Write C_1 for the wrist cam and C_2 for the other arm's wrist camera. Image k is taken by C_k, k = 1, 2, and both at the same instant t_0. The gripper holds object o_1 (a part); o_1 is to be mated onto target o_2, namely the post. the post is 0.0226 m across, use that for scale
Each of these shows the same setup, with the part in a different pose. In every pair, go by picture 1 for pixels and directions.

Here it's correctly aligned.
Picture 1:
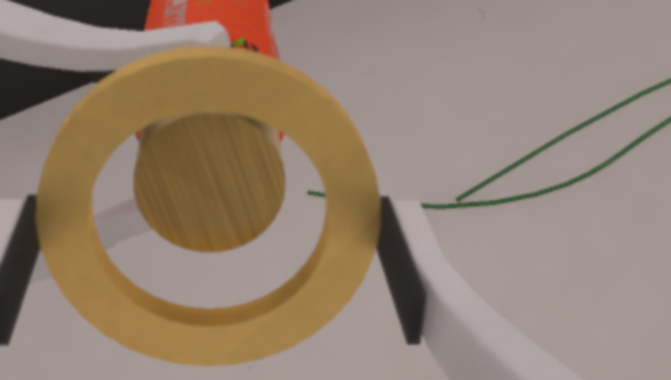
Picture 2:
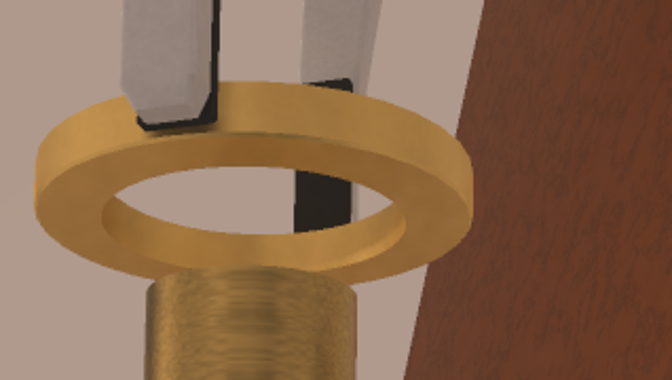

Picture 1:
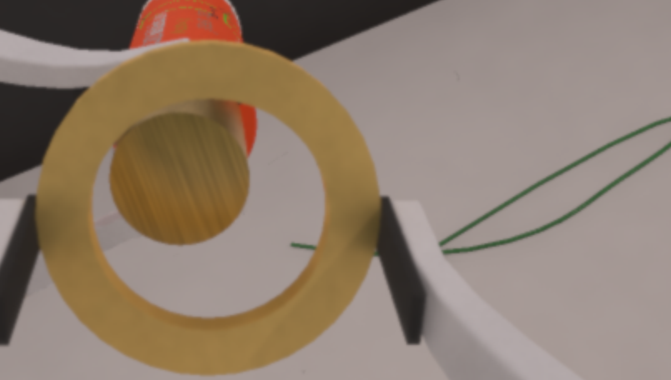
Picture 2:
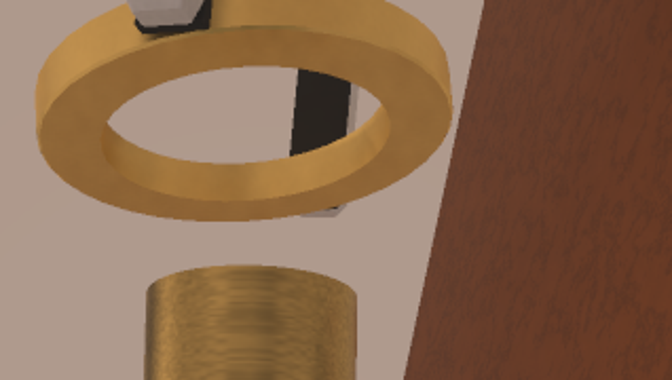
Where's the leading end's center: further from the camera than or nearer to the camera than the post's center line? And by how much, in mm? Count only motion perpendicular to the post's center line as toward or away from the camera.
2.8 mm nearer
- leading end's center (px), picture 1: (209, 209)

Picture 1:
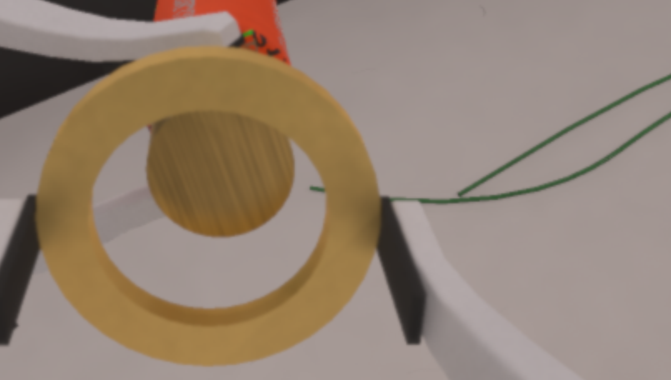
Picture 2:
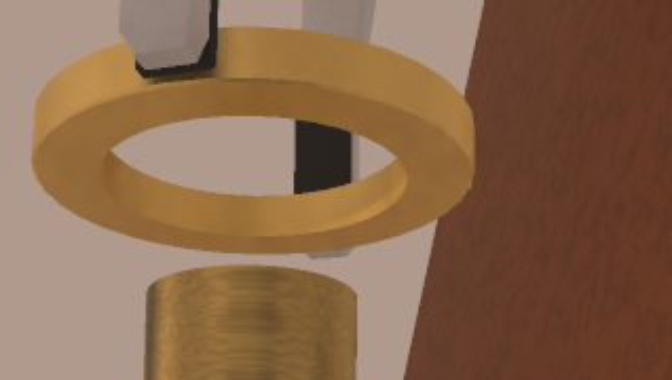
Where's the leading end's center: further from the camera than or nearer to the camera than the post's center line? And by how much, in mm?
0.4 mm further
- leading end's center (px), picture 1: (209, 208)

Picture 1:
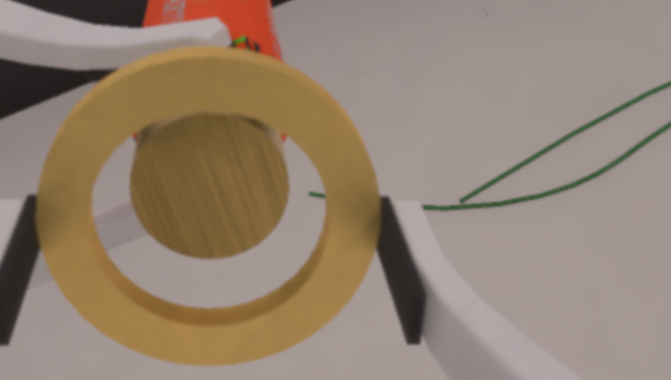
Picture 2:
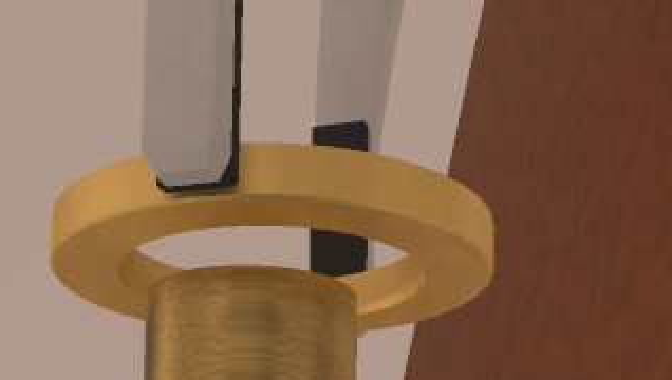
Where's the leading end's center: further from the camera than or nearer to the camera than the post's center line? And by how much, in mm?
2.1 mm further
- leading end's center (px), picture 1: (209, 208)

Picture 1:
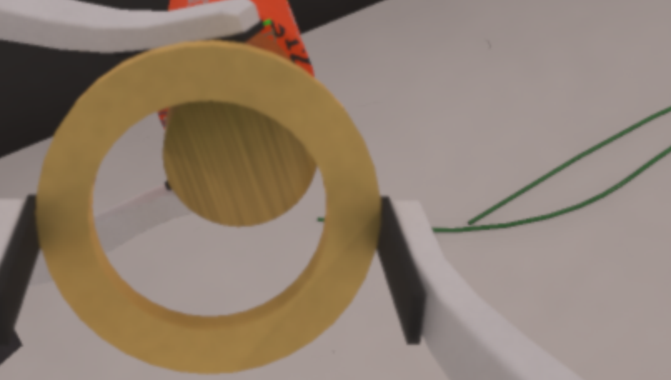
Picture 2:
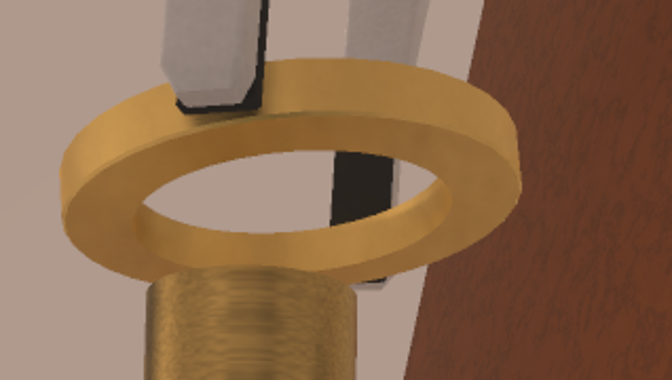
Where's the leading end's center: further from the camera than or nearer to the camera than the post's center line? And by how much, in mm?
5.5 mm further
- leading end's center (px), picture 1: (209, 209)
